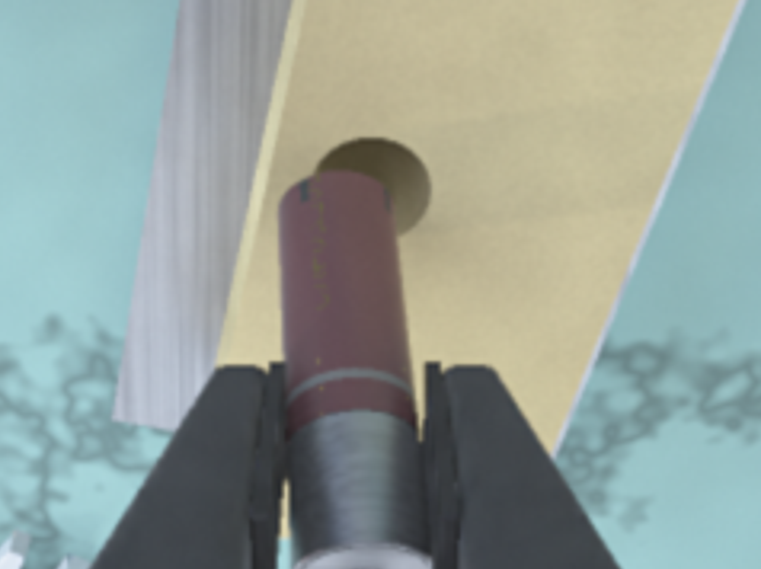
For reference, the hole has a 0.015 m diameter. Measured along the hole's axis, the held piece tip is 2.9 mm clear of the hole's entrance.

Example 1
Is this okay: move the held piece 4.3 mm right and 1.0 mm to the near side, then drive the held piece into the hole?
No. Tilt the held piece's back end 4° left and 16° to the near side, pivoting on its tip. Then make that move, and slide it straight in.
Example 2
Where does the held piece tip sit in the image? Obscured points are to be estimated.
(335, 210)
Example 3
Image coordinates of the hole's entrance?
(370, 191)
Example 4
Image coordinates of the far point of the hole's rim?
(370, 243)
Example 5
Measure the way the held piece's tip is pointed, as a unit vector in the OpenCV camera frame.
[-0.06, -0.77, 0.63]
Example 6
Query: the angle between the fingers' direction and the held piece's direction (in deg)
25
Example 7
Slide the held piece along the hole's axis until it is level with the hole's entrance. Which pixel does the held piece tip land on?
(335, 198)
